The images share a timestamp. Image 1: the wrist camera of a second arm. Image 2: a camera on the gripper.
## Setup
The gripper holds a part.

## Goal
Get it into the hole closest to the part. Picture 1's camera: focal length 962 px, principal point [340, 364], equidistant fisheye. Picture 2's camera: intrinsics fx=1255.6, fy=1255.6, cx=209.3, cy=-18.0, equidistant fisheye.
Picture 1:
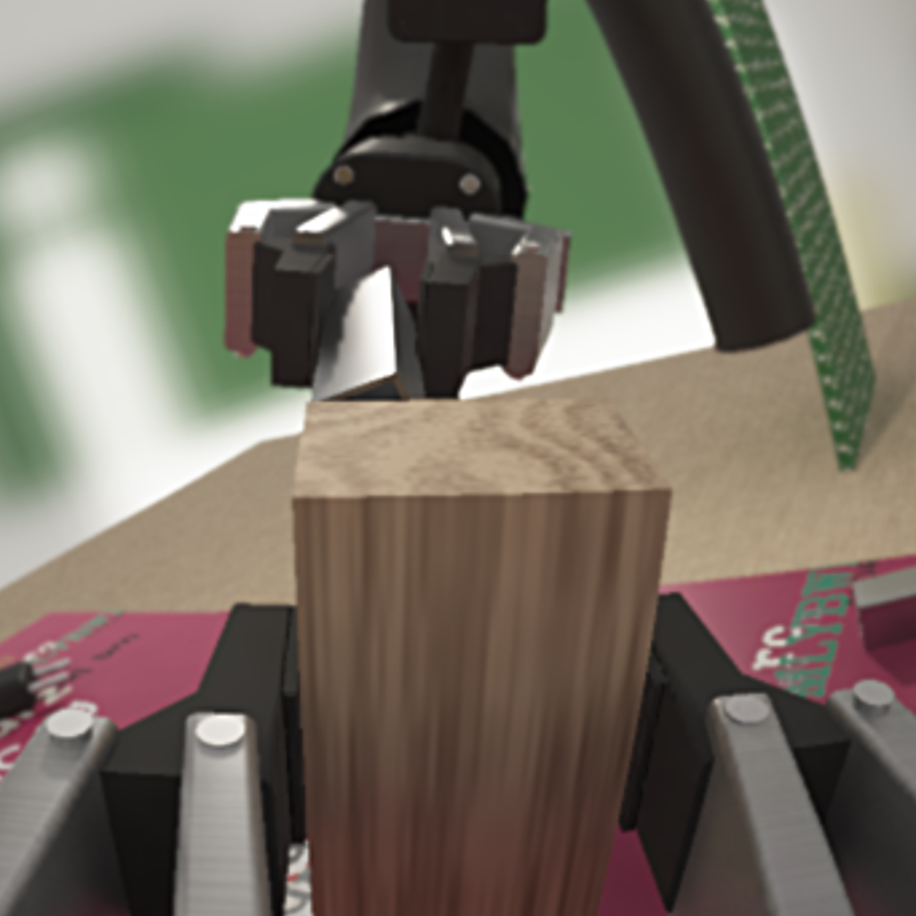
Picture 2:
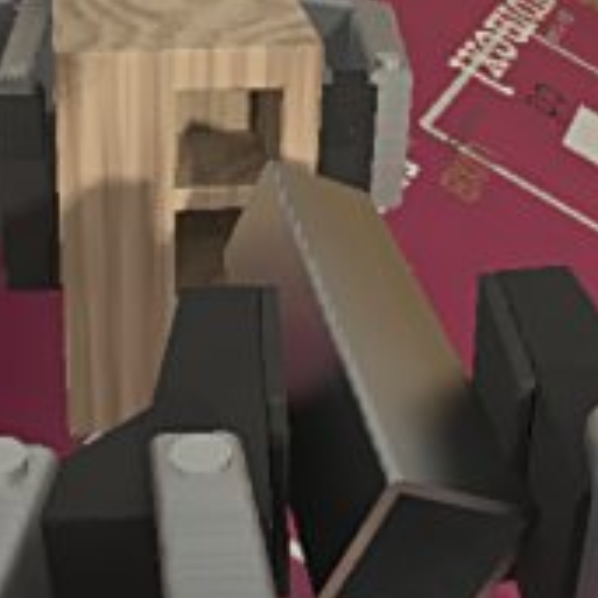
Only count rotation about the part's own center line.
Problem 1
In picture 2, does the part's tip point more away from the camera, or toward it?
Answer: away
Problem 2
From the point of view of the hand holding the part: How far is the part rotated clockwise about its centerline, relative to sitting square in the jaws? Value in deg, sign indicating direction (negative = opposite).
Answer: 26
